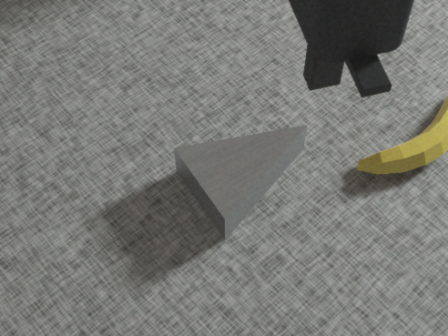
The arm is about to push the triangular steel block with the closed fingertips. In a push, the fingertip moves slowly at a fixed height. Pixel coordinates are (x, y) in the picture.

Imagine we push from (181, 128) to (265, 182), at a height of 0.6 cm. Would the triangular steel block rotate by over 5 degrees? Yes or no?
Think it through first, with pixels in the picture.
In the picture, it goes mostly right.
The center of mass is at (235, 174). Projected to the push's height, it's at (235, 181).
The push's line passes above the center of mass.
Pushing right, above the center of mass, turns it clockwise.
Answer: Yes
